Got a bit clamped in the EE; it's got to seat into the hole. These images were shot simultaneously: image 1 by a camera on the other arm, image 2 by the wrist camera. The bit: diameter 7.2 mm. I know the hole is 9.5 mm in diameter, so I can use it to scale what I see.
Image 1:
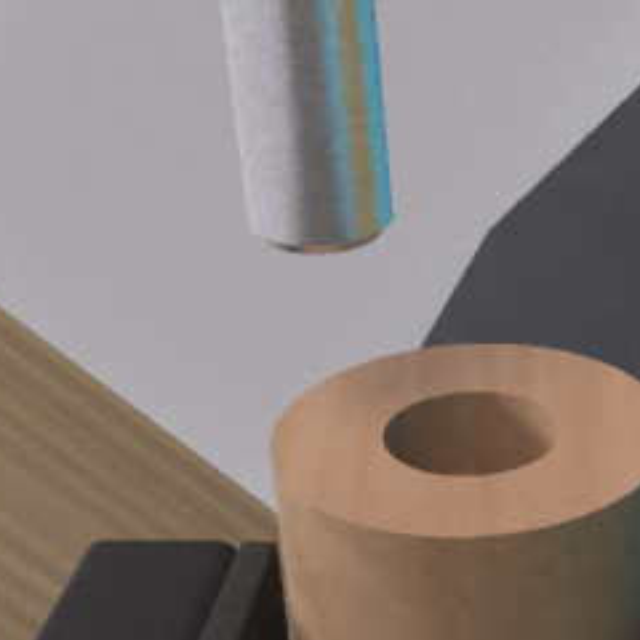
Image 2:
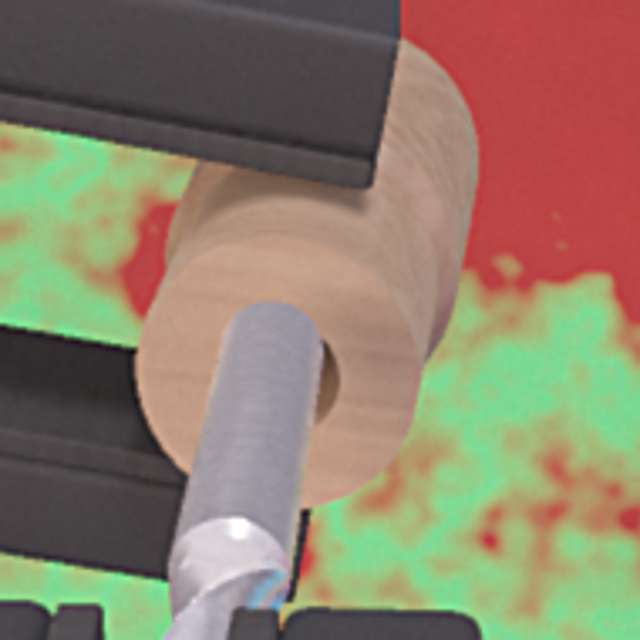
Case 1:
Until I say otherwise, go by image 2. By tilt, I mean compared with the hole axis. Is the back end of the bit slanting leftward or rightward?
It slants rightward.

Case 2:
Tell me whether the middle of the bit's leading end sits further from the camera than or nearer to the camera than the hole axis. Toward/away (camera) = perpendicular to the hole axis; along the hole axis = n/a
Nearer

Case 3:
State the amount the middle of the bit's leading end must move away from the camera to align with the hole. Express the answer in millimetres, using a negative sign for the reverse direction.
+6.7
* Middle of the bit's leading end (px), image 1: (323,234)
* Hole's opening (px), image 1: (471,432)
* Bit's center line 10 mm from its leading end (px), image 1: (301,28)
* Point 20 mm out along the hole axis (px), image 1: (446,56)
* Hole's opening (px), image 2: (277,377)
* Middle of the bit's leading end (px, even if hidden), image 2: (272,346)
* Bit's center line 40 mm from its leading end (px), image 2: (224,602)
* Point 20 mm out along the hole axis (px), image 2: (242,486)
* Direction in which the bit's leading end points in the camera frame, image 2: [0.05, -0.57, 0.82]
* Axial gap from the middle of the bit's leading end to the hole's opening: 11.2 mm
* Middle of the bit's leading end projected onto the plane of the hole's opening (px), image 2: (291,291)
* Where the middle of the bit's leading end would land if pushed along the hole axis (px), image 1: (345,432)

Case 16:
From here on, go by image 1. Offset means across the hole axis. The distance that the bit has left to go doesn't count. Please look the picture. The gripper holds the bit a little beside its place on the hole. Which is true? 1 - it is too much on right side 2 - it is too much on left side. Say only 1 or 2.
2

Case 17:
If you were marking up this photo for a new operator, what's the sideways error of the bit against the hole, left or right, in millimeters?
Left, 6.7 mm
